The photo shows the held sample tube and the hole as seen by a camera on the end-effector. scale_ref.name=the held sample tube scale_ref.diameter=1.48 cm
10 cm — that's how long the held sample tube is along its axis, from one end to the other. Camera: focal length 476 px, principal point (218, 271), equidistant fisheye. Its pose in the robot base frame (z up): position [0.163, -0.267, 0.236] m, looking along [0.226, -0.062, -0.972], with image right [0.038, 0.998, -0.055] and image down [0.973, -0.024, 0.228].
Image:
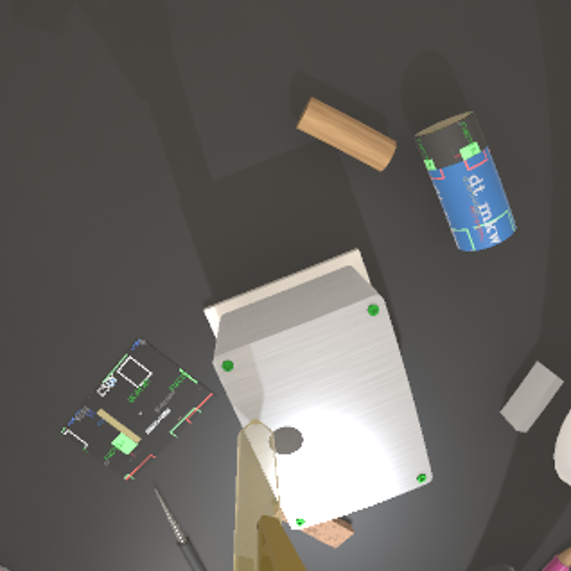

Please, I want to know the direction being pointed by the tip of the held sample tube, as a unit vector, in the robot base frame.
[0.01, 0.00, -1.00]
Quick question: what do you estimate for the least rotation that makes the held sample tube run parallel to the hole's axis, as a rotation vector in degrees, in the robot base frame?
[0, 1, 0]
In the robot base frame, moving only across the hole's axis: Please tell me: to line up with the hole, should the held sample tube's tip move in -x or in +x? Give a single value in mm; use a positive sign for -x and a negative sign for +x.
-10.3
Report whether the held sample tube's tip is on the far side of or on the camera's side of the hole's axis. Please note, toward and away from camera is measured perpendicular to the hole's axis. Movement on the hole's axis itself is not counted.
camera's side
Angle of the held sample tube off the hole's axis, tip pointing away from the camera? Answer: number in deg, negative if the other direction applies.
0
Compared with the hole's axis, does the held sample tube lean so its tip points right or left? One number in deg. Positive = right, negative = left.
0
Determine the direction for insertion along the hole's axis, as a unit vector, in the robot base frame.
[0.00, 0.00, -1.00]
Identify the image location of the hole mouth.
(286, 441)
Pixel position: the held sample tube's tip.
(255, 422)
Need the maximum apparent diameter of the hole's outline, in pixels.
35 px
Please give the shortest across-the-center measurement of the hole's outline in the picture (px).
28 px
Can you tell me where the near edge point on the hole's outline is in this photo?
(285, 426)
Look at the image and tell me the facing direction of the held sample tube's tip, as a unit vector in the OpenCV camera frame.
[0.05, -0.22, 0.97]
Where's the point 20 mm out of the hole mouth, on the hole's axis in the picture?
(289, 467)
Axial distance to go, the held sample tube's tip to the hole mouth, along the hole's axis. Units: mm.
0.2 mm
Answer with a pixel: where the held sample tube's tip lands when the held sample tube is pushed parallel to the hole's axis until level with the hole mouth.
(255, 422)
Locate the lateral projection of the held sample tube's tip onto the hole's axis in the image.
(286, 441)
